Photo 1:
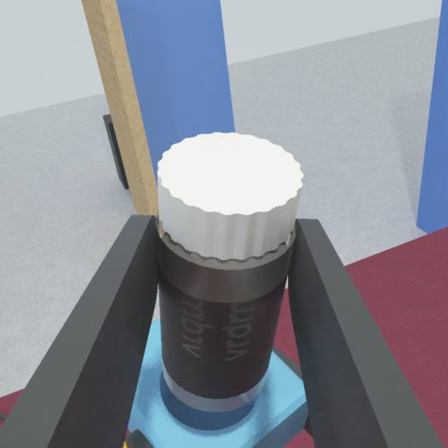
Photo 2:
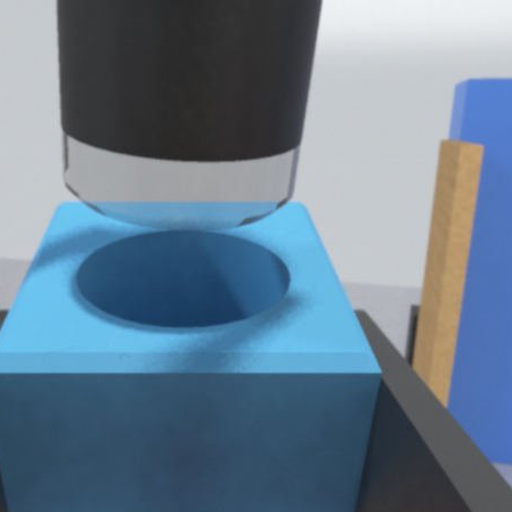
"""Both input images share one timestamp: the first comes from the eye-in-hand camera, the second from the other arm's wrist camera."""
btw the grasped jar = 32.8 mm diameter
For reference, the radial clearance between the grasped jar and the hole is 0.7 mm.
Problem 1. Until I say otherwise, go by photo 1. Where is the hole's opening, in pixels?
x=210, y=380

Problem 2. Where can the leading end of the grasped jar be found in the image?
x=215, y=366

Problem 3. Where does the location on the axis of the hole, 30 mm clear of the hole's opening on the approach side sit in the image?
x=210, y=329

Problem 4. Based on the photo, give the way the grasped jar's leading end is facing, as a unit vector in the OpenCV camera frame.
[-0.06, 0.76, 0.65]

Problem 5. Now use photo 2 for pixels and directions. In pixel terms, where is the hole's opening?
x=183, y=272

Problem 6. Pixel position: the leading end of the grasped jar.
x=178, y=192

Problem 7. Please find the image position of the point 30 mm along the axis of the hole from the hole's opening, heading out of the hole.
x=183, y=76

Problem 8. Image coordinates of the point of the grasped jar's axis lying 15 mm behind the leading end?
x=184, y=84

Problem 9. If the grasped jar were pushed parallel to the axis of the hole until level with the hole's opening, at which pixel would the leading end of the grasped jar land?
x=178, y=281

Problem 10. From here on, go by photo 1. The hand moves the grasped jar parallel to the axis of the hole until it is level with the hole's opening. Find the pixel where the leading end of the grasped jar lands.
x=214, y=389

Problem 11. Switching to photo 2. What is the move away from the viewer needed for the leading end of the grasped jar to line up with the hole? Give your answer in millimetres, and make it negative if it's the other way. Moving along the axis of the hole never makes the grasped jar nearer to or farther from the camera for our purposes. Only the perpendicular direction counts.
+3.4

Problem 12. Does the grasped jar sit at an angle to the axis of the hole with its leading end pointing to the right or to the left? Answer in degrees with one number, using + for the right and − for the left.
-3.2

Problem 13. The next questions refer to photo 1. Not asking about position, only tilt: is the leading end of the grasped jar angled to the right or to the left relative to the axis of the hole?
Left
